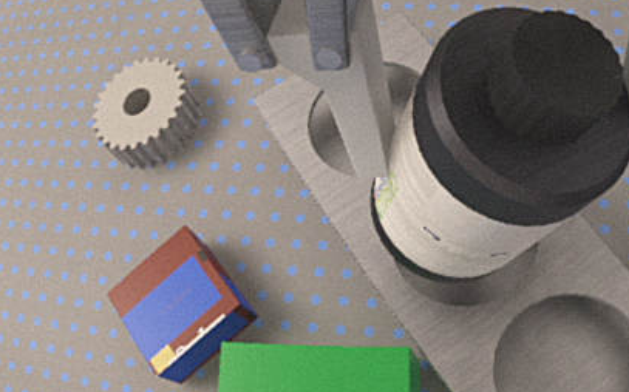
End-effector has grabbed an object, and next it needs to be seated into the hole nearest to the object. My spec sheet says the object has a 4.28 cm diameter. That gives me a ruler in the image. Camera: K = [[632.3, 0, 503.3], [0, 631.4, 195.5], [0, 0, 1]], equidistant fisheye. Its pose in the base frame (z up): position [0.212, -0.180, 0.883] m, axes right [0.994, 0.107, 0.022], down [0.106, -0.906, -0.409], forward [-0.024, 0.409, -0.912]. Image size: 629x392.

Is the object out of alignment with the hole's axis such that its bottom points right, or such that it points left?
left
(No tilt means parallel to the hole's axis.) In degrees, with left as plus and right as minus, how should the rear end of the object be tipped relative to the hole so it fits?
+19°
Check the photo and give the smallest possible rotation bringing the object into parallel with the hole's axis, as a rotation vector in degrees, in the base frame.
[0, -19, 0]
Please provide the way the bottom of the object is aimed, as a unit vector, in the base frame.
[-0.33, 0.01, -0.94]
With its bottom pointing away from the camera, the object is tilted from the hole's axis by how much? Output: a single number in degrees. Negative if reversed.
5
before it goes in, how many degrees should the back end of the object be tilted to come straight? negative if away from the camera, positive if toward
-5°
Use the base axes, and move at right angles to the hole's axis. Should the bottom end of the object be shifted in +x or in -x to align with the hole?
+x
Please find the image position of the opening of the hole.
[464, 233]
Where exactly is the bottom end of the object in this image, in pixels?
[446, 208]
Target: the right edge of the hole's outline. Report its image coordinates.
[538, 223]
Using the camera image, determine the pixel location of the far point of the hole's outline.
[455, 167]
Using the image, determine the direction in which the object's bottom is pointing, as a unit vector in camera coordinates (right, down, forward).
[-0.35, 0.34, 0.87]
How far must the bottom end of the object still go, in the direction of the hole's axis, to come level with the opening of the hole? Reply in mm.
19.4 mm
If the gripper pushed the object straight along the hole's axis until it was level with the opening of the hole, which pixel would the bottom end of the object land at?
[450, 233]
